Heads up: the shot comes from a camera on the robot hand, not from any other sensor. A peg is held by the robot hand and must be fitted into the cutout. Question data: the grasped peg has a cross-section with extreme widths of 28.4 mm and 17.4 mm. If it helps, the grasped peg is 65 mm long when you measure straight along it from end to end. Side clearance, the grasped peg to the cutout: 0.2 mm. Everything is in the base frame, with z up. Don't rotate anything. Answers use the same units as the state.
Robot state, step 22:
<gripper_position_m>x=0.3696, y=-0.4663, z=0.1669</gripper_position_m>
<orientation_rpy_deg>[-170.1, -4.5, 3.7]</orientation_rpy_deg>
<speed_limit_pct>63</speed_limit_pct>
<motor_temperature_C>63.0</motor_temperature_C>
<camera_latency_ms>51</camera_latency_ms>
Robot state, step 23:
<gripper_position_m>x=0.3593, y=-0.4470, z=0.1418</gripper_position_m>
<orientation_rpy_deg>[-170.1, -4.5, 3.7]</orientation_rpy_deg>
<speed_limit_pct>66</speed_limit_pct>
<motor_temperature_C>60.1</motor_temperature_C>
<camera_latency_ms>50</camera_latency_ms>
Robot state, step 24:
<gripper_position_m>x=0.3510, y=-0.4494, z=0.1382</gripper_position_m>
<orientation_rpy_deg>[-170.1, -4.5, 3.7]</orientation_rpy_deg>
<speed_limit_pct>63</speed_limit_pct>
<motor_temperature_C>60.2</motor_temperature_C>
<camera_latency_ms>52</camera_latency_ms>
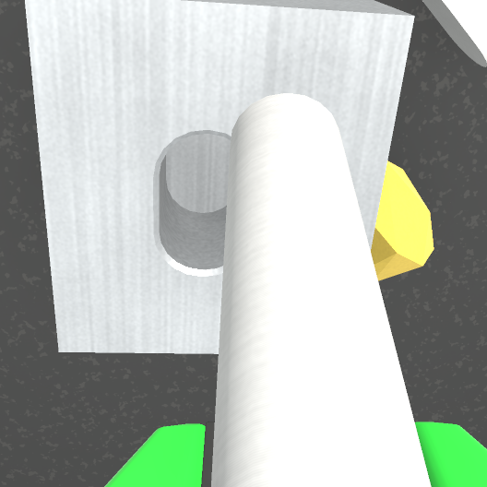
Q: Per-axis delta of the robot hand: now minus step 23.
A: x=-0.0083, y=-0.0024, z=-0.0036
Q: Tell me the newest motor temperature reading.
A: 60.2 C
